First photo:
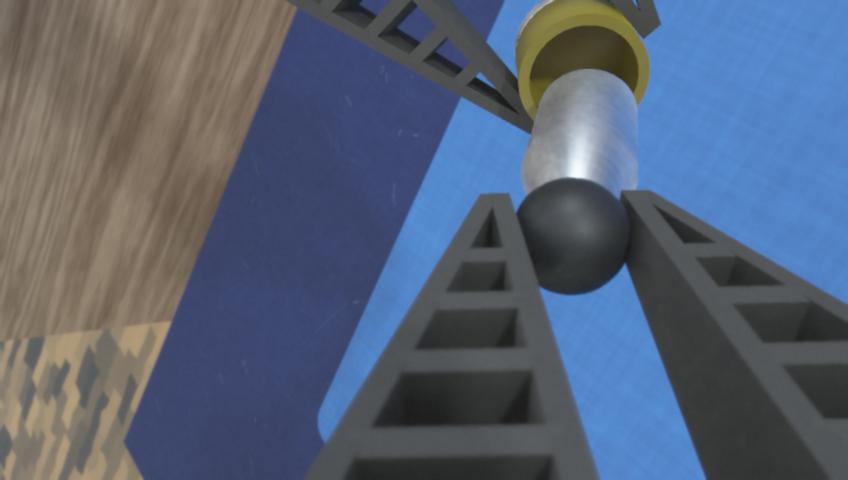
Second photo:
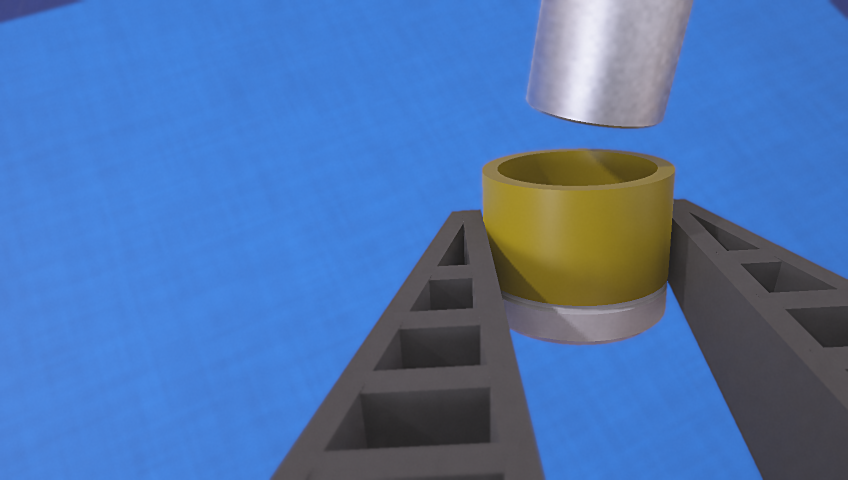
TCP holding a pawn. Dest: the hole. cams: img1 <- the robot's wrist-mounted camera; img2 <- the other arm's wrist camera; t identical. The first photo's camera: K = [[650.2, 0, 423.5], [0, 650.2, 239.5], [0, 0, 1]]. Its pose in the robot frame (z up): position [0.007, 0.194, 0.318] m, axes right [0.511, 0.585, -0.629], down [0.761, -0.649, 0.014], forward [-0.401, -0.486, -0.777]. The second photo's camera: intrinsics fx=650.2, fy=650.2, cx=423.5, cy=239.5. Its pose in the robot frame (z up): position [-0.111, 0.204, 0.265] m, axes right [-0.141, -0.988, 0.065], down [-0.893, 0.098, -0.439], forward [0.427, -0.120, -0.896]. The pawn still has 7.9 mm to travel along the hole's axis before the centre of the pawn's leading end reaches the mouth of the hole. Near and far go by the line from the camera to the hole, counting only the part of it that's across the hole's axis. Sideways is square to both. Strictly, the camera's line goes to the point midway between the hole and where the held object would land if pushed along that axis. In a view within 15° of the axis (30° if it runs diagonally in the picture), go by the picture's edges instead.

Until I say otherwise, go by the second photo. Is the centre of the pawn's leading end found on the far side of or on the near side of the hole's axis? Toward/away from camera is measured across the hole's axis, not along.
Far side

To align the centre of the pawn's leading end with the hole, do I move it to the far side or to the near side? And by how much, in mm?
4.6 mm to the near side

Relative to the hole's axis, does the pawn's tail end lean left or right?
Right

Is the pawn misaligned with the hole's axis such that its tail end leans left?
No

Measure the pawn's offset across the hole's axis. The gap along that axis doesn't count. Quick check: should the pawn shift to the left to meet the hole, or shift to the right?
It should shift to the left.

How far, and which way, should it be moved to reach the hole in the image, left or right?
2.4 mm left

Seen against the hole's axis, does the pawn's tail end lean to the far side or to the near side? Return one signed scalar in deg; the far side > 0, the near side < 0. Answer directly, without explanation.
-4

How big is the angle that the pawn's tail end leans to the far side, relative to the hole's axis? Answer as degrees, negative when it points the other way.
-4
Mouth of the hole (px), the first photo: (583, 79)
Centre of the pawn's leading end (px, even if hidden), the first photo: (586, 114)
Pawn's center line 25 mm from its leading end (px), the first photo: (579, 168)
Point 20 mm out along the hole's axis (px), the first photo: (596, 114)
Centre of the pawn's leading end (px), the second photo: (592, 110)
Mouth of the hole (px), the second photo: (575, 166)
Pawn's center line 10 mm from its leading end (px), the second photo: (606, 45)
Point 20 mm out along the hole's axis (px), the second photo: (578, 31)
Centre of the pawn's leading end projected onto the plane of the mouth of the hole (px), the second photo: (591, 160)
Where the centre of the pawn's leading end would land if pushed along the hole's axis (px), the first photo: (582, 101)
